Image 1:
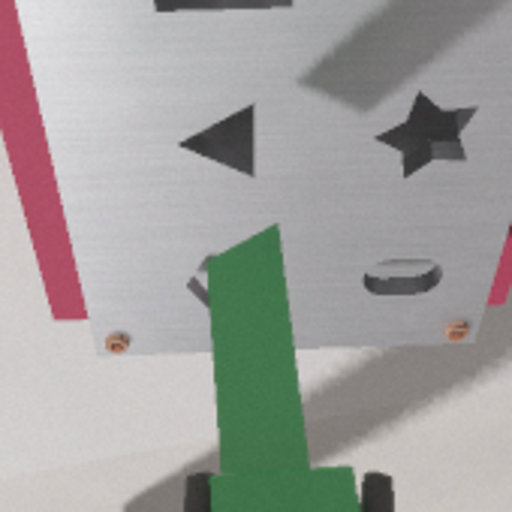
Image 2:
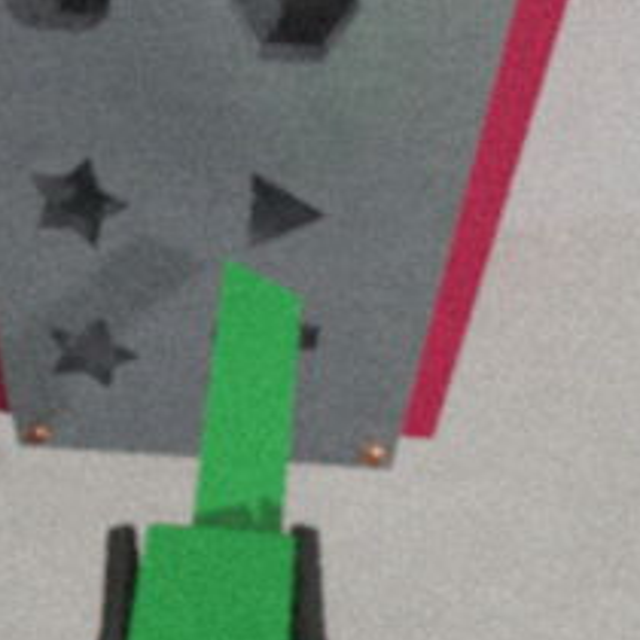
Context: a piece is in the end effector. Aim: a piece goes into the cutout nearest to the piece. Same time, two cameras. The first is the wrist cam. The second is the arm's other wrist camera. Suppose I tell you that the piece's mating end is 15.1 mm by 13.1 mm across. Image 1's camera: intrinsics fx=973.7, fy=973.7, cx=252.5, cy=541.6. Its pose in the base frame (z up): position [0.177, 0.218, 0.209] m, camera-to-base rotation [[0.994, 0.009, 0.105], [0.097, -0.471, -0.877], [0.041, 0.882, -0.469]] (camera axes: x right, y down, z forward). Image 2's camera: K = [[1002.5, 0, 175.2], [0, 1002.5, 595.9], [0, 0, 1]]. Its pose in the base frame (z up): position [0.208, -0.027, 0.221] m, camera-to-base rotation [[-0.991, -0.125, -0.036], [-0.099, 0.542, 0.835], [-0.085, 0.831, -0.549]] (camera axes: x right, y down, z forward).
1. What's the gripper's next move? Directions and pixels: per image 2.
Swing the piece's back end 4° nearer to the camera, pivoting on its tip. Move the piece 3.7 mm to the right and 3.1 mm further from the camera. Then guide it straight in.
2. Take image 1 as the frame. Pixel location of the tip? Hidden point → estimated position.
[254, 255]
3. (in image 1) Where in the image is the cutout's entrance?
[228, 142]
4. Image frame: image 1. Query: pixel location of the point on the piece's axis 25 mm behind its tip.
[265, 357]
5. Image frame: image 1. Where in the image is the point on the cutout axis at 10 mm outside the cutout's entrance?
[230, 180]
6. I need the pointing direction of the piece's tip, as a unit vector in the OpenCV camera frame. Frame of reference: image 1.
[-0.07, -0.84, 0.53]
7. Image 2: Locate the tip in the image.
[250, 290]
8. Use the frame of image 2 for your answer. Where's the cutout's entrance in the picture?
[275, 213]
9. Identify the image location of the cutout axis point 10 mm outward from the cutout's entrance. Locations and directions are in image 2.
[274, 247]
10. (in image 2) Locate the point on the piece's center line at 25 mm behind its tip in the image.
[238, 402]
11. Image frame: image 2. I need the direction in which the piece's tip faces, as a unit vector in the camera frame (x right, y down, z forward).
[0.12, -0.87, 0.48]
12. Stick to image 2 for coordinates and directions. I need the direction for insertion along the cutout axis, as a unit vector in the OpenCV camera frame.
[0.09, -0.83, 0.55]
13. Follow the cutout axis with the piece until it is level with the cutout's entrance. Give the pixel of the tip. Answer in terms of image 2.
[256, 198]
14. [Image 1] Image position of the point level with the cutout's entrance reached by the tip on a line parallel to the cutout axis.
[248, 155]
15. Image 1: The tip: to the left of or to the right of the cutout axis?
Right
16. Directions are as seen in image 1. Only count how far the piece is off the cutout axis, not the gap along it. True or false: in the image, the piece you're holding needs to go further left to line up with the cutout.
True
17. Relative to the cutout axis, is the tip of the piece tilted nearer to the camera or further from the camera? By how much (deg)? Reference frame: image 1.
4° further
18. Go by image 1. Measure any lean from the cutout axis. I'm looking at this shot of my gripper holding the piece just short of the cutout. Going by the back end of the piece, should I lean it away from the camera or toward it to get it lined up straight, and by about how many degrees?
Away from the camera, 4°
